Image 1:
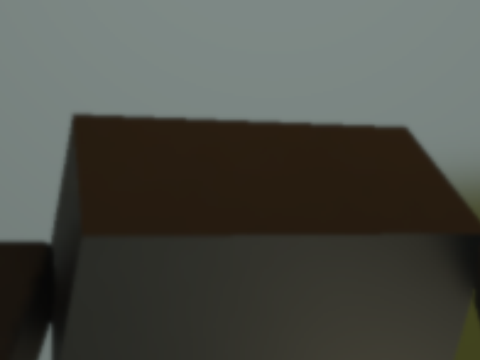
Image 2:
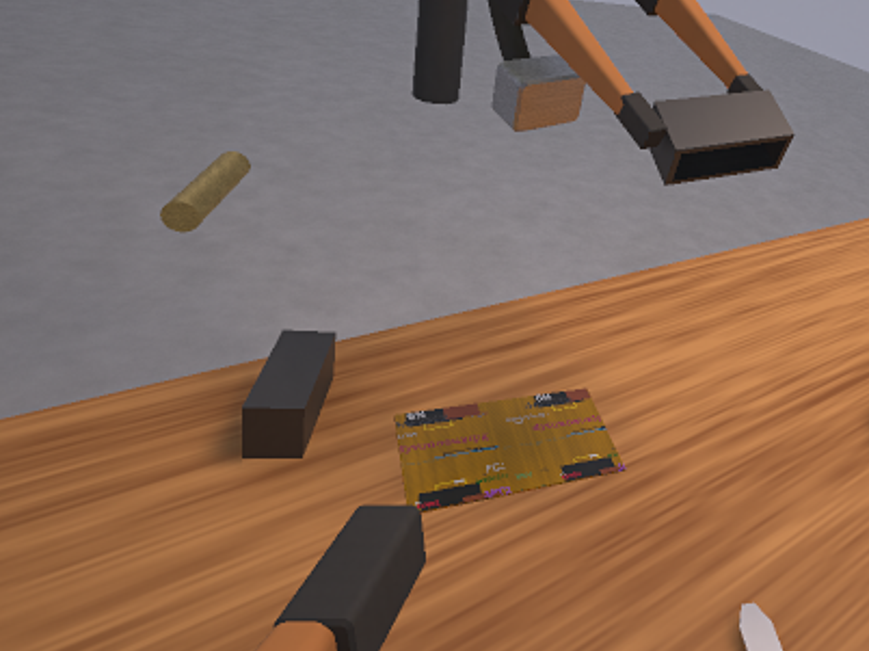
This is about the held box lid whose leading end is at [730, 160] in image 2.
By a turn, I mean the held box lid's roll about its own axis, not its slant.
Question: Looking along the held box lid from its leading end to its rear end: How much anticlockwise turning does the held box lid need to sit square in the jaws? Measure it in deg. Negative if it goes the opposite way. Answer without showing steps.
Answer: -12
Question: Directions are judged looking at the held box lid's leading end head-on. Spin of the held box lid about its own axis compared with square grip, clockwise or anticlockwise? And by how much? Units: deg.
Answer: 12° anticlockwise
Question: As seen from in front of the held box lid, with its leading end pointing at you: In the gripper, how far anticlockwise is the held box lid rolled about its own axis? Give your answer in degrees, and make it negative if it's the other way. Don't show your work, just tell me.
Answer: +12
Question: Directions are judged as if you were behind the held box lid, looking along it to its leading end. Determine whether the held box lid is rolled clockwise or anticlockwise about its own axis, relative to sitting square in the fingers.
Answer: clockwise
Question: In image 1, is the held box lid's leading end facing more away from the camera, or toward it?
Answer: away
